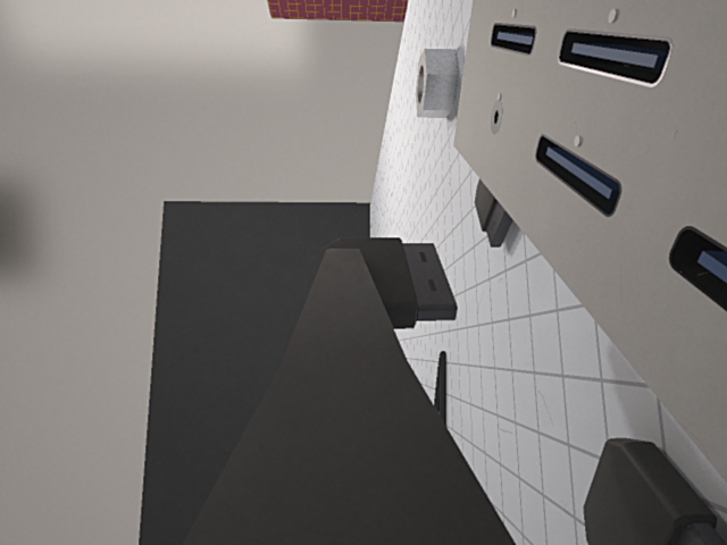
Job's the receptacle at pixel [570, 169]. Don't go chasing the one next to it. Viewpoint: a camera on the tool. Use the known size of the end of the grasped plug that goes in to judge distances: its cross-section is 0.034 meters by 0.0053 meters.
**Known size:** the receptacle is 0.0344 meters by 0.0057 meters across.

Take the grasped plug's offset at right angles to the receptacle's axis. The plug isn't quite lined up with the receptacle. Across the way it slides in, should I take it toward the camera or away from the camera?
toward
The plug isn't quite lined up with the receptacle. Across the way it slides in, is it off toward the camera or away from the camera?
away
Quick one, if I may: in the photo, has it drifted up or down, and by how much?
Down, 26 mm
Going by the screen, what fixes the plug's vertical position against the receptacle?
Bring it higher
